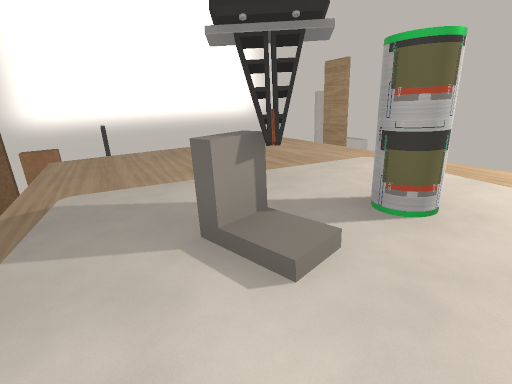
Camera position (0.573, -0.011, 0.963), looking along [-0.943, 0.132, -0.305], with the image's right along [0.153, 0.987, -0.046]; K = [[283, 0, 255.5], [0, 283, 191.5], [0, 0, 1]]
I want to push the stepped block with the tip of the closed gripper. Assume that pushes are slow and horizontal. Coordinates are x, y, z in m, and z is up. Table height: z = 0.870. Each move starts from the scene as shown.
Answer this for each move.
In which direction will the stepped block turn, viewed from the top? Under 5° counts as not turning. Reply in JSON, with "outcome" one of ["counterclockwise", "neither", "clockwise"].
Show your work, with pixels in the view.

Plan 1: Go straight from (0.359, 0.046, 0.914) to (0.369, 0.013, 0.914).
Center of mass: (247, 201)
Path: (288, 164) to (248, 170)
Looking along the push, its line passes 0.014 m right of the center of mass.
Pushing on the right turns it counterclockwise.
Answer: {"outcome": "counterclockwise"}

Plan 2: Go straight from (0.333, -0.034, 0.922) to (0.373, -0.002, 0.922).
Center of mass: (247, 201)
Path: (187, 156) to (229, 163)
Looking along the push, its line passes 0.001 m right of the center of mass.
That leaves almost no lever to turn it.
Answer: {"outcome": "neither"}

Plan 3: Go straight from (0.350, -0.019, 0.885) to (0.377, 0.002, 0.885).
Center of mass: (247, 201)
Path: (210, 203) to (238, 213)
Looking along the push, its line passes 0.001 m right of the center of mass.
That leaves almost no lever to turn it.
Answer: {"outcome": "neither"}
